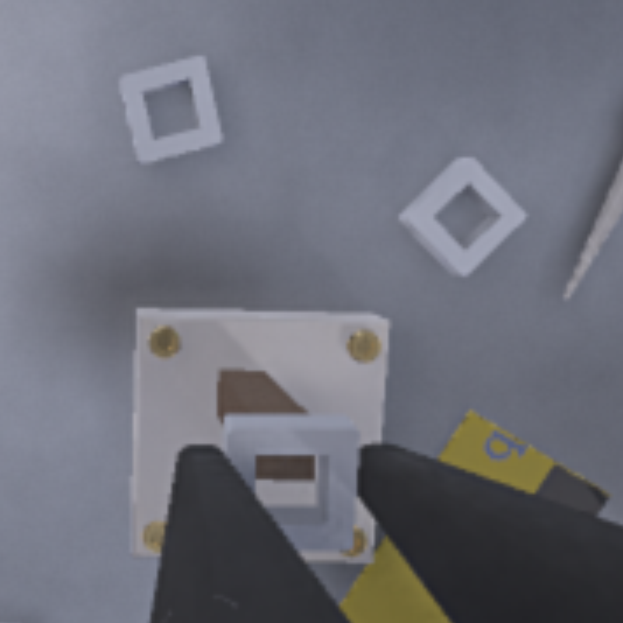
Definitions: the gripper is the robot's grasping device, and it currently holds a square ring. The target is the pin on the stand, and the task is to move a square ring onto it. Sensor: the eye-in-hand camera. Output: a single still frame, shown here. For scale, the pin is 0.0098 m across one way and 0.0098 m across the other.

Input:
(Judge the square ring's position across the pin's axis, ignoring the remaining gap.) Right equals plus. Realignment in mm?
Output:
2.0 mm
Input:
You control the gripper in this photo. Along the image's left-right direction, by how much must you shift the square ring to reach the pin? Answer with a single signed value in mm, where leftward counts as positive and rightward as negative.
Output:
-2.0 mm
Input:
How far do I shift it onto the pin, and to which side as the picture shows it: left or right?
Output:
2.0 mm to the right
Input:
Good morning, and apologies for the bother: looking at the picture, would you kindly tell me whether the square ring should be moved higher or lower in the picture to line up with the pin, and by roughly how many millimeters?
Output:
Higher, by 1.1 mm
